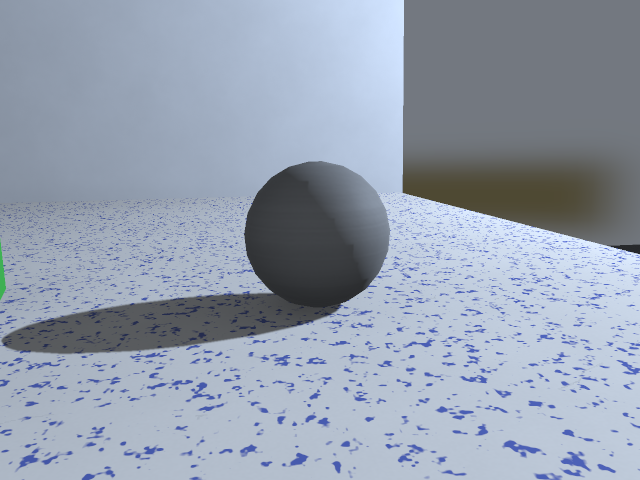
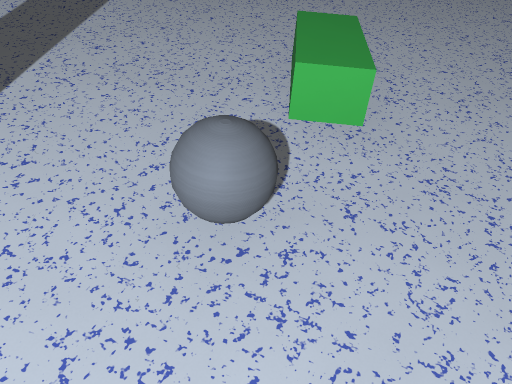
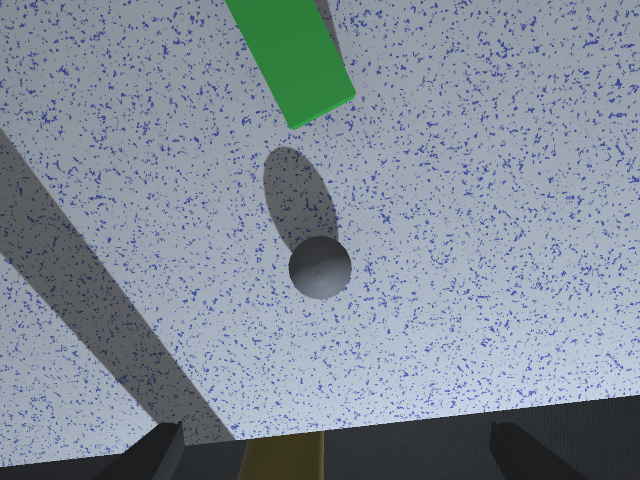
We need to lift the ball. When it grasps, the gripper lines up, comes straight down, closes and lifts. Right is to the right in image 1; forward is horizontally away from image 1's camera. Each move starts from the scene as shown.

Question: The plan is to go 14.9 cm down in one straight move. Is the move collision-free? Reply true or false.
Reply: true

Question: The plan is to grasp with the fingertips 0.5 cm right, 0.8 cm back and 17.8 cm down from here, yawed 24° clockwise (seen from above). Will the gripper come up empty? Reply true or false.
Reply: false

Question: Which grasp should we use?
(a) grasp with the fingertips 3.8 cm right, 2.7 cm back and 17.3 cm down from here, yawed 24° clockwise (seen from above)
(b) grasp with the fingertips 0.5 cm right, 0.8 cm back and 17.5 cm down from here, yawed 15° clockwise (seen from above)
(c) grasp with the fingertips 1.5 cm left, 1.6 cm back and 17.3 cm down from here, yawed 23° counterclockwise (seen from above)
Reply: (b)
